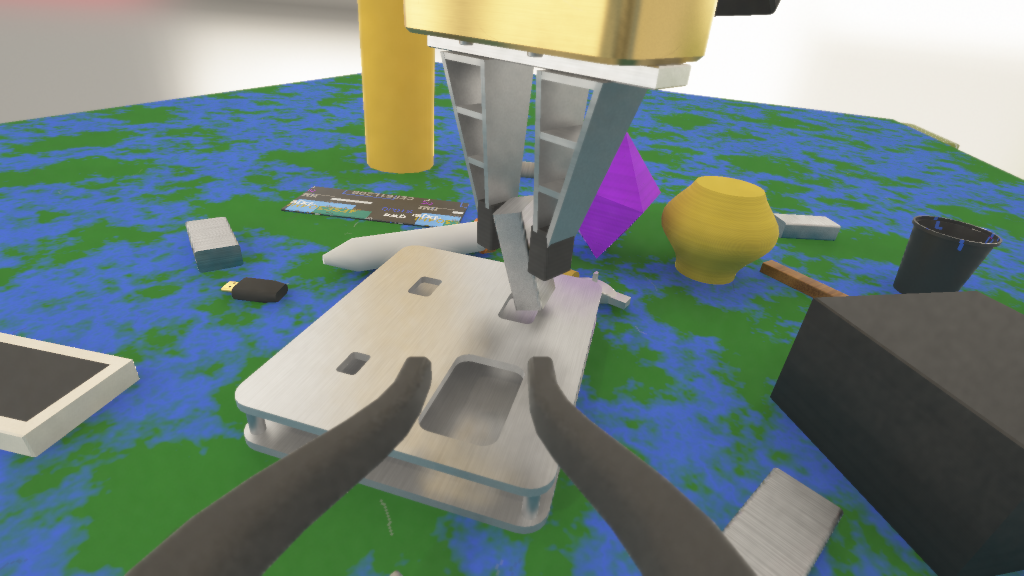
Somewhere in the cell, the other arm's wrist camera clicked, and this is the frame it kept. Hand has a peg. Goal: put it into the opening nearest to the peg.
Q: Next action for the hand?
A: Swing the peg's tail end 17° right and 2° closer to the camera, pivoting on its tip. Twist it 5° counterclockwise, as seen from its tail end. Move the peg 6.1 mm left and 1.9 mm closer to the camera. Then push it straight in.
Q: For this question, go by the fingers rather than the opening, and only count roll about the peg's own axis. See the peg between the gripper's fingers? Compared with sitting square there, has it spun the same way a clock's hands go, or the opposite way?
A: It has spun the opposite way to a clock's hands, by 28°.
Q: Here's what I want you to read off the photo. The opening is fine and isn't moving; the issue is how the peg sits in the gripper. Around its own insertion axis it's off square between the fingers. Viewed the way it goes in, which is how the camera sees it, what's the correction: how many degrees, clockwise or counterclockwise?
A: 28 degrees clockwise
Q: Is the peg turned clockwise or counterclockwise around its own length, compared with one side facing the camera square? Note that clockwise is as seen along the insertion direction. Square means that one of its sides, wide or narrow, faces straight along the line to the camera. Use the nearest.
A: Clockwise
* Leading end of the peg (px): (536, 298)
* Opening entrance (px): (521, 307)
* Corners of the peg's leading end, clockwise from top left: (530, 287), (556, 286), (541, 310), (514, 310)
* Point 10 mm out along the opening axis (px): (523, 287)
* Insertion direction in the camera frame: [-0.08, 0.87, 0.48]
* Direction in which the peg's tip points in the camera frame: [0.21, 0.89, 0.41]
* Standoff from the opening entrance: 4.3 mm
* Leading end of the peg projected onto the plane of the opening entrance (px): (535, 306)
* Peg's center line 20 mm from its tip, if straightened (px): (541, 257)
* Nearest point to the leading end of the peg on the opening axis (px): (521, 299)
